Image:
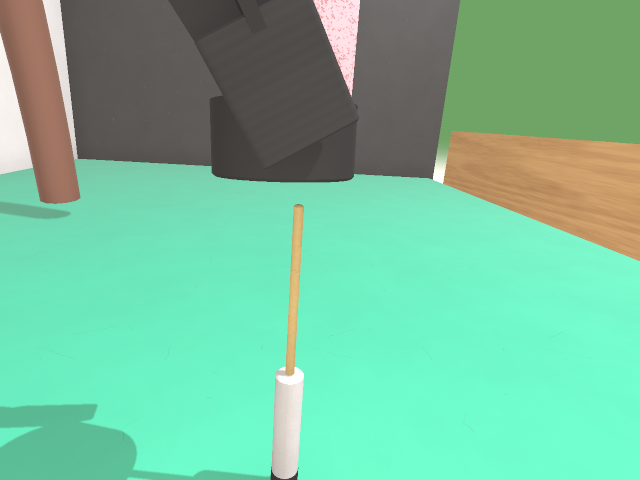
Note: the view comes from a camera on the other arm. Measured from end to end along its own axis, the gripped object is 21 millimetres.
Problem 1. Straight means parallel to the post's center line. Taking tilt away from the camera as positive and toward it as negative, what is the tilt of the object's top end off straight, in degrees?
+4°
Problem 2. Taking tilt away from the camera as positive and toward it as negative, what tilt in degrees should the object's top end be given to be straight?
-4°
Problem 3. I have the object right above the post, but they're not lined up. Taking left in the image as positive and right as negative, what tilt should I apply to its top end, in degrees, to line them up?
-2°
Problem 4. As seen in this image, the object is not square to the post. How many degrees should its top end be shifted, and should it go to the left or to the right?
2 degrees, to the right
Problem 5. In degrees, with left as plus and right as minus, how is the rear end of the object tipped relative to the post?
+2°
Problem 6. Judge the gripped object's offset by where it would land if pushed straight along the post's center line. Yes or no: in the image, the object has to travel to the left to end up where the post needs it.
No
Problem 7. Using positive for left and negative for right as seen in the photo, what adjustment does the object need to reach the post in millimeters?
-5.0 mm
